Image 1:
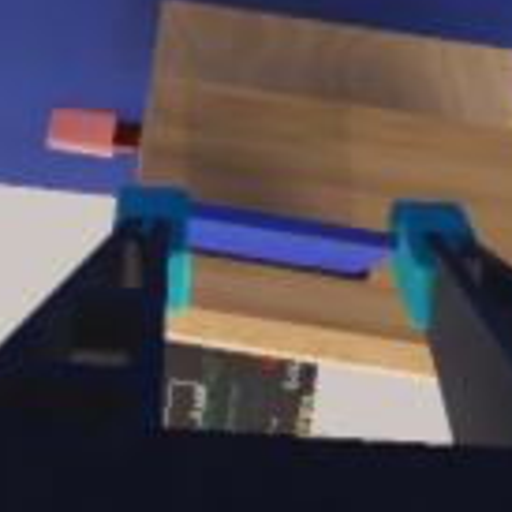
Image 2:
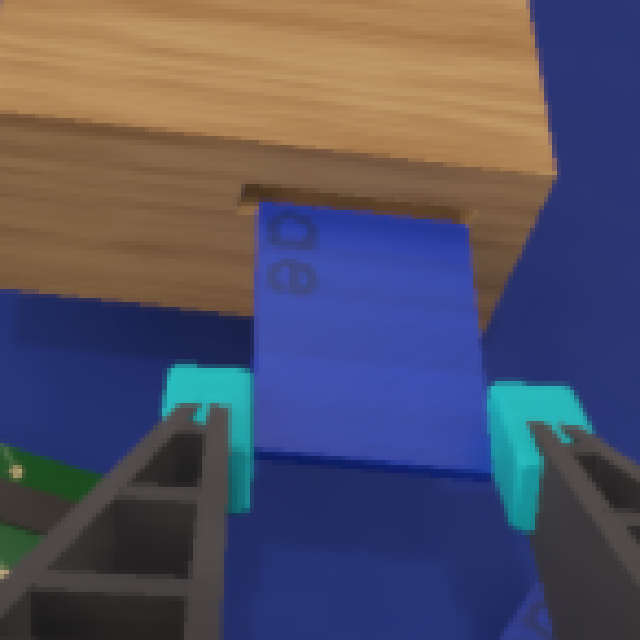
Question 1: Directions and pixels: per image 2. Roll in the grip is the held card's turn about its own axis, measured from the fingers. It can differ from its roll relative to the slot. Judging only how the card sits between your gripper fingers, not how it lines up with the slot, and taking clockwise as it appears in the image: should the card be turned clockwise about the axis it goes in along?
No
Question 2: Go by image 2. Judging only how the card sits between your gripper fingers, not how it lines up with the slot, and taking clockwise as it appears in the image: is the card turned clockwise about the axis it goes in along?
Yes
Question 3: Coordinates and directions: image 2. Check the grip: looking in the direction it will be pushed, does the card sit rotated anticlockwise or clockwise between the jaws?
It sits rotated clockwise between the jaws.
